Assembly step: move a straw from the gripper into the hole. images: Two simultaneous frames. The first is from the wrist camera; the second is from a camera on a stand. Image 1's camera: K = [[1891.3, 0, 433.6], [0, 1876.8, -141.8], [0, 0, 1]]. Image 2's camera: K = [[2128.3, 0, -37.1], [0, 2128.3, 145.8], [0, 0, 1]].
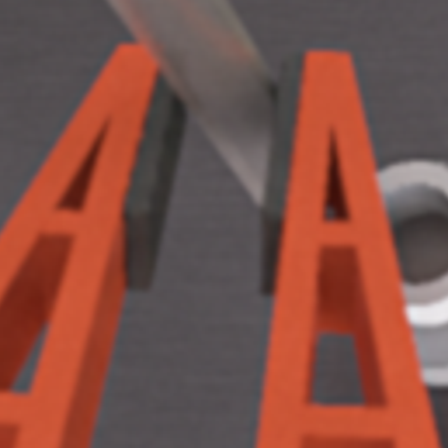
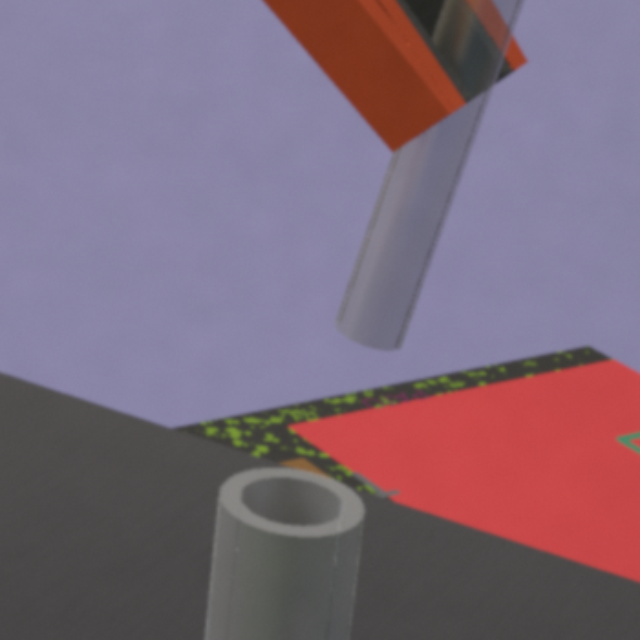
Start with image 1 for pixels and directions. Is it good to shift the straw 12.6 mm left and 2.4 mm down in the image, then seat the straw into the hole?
Not yet. That move goes the wrong way. Tilt the straw's tail end 6° right and 10° down in the image, pivoting on its bottom. Move the straw 12.6 mm right and 2.4 mm down in the image. Then guide it straight in.

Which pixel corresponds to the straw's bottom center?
(299, 195)

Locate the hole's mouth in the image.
(416, 233)

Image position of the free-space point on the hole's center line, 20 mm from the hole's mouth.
(407, 215)

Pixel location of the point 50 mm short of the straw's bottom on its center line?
(192, 33)

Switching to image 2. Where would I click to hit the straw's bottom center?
(368, 334)

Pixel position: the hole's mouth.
(291, 501)

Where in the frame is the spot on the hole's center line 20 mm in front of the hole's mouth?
(307, 353)

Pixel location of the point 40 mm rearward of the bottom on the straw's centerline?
(471, 37)

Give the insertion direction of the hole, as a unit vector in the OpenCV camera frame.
[-0.05, 0.95, 0.32]

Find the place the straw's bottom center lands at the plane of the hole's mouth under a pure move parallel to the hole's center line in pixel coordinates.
(351, 470)

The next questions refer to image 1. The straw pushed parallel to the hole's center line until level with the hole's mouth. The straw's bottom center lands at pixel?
(315, 214)
